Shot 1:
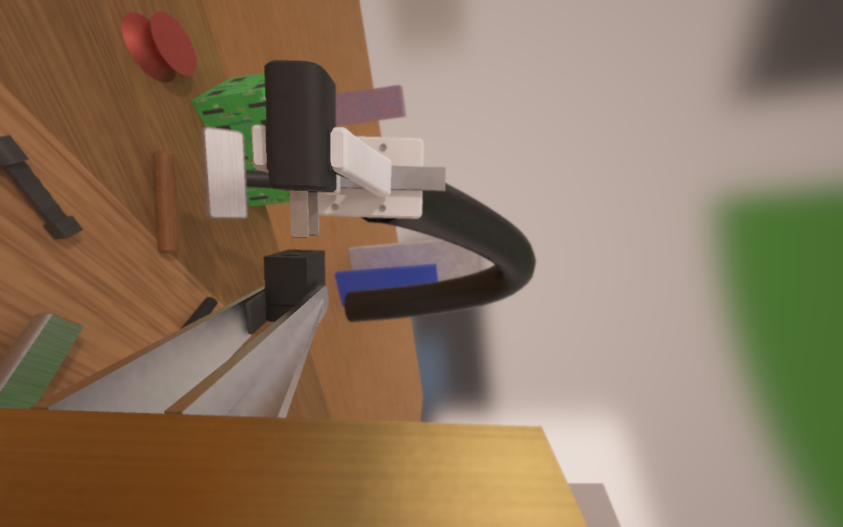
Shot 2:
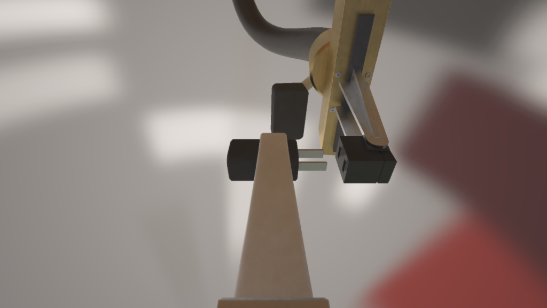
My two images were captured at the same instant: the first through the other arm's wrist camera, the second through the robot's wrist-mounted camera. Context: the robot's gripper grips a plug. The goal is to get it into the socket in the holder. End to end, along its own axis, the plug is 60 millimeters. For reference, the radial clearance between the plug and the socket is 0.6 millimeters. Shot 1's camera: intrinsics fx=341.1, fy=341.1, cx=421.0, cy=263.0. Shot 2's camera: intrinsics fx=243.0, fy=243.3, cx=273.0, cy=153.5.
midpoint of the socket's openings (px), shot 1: (296, 253)
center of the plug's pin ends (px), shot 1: (305, 236)
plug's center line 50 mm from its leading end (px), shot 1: (302, 103)
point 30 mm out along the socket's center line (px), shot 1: (294, 180)
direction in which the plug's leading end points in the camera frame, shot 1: [-0.03, 0.99, 0.16]
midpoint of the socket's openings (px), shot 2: (341, 158)
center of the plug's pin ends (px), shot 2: (324, 159)
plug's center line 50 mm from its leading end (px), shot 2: (246, 159)
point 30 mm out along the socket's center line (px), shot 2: (291, 158)
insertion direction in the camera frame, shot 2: [1.00, 0.00, 0.00]
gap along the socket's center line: 7.8 mm
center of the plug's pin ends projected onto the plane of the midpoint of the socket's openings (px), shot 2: (337, 159)
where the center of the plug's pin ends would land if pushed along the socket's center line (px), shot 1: (306, 256)
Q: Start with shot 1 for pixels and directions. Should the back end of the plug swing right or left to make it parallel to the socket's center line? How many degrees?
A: 0°
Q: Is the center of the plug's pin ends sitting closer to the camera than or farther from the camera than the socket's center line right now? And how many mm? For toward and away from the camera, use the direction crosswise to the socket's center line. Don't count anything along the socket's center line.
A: closer, 9.0 mm
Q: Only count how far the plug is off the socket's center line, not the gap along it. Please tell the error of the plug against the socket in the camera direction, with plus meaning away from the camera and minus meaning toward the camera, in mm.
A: -9.0 mm
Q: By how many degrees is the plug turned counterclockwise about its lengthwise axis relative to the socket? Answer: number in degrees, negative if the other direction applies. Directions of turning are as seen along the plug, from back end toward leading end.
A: 0
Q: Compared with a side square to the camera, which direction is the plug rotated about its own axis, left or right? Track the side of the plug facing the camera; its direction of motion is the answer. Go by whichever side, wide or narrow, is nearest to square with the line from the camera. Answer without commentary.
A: left
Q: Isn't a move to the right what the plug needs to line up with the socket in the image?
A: No
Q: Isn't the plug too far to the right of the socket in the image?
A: Yes
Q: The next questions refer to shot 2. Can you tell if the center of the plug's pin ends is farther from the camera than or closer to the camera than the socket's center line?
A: farther
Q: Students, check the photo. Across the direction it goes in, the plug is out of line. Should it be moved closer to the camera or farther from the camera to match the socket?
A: Closer
